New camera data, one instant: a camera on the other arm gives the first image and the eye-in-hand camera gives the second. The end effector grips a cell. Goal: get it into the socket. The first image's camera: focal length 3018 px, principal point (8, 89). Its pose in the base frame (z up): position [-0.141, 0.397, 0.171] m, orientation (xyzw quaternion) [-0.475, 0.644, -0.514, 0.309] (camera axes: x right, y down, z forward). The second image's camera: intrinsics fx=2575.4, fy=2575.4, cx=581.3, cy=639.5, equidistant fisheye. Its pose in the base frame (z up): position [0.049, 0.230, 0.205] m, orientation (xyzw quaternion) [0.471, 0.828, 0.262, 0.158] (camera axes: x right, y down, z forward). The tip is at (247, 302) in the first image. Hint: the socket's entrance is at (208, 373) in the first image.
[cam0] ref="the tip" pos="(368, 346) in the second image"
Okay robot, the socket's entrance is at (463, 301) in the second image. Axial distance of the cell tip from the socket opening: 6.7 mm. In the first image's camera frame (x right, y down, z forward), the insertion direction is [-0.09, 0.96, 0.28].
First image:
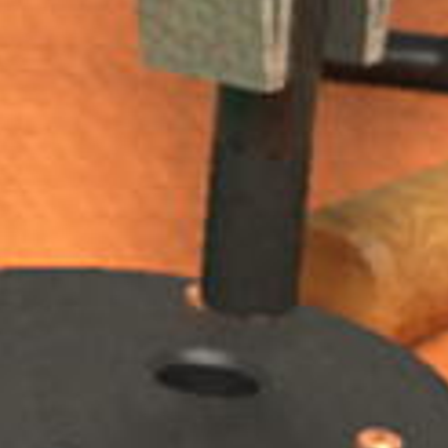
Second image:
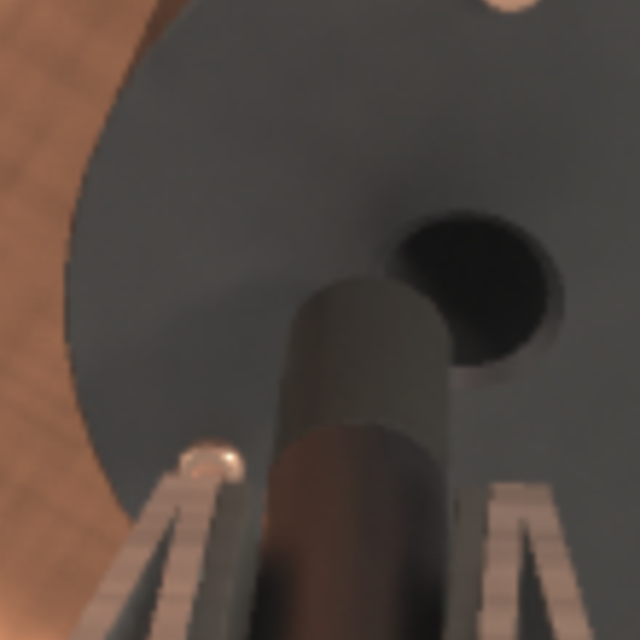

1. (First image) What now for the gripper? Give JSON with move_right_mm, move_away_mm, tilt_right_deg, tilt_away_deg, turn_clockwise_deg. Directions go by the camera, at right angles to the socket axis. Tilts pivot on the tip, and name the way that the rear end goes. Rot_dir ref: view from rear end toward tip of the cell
{"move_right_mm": -3.2, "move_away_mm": -4.6, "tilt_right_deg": 2, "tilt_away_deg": 2, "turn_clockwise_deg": 0}
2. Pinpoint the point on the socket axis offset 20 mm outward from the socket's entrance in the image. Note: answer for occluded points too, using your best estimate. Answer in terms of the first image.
(229, 192)
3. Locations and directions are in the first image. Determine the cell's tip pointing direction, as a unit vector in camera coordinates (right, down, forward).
[-0.06, 0.95, 0.32]
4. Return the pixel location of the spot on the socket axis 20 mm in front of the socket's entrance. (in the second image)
(444, 461)
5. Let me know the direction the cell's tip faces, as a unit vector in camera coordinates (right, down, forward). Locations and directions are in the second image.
[-0.03, -0.58, 0.81]
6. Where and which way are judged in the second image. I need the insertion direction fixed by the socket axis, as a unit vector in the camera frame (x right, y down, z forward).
[0.02, -0.58, 0.81]
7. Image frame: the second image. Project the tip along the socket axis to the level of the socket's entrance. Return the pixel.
(377, 297)
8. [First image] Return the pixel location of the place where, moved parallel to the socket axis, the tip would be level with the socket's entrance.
(240, 361)
